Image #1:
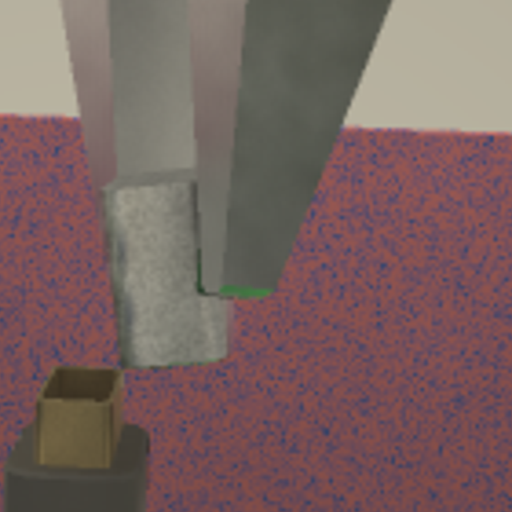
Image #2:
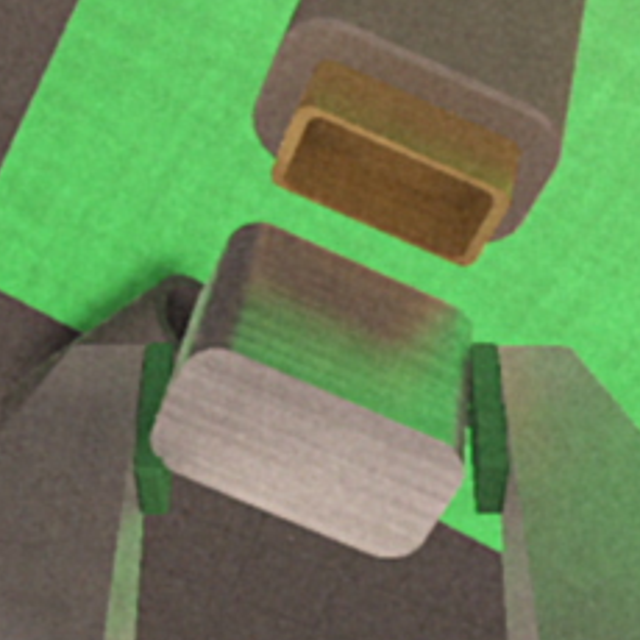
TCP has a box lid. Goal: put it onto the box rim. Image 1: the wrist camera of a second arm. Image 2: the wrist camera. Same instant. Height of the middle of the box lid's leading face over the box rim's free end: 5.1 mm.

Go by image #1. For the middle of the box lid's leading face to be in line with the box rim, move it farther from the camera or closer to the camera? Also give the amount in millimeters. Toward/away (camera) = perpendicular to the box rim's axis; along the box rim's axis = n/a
0.1 mm farther
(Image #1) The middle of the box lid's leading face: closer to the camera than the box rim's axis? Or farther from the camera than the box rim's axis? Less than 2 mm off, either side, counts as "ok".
ok
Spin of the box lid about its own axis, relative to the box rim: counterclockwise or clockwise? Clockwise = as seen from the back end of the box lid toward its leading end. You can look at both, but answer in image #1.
Clockwise
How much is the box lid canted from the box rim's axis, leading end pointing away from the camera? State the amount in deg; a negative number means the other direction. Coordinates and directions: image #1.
-2
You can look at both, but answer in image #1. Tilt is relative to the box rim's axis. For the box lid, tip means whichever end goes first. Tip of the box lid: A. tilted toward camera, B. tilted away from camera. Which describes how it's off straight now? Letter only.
A
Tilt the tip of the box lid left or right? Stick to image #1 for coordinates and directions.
Left
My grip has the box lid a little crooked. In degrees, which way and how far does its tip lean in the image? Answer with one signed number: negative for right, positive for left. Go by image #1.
-9°
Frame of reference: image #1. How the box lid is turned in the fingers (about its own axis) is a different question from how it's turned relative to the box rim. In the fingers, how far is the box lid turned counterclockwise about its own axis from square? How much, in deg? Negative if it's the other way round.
-24
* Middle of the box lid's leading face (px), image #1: [180, 348]
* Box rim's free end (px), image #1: [81, 383]
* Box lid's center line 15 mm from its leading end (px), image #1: [168, 230]
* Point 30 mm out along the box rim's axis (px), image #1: [89, 144]
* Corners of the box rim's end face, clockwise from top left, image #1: [53, 364], [124, 368], [112, 404], [34, 400]
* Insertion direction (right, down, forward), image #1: [-0.03, 0.94, 0.34]
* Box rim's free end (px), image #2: [387, 189]
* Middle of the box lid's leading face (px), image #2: [335, 319]
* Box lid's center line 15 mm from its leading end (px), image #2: [315, 411]
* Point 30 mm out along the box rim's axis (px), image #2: [321, 411]
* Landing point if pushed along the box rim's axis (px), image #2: [345, 286]
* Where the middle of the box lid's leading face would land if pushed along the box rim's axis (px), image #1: [178, 387]
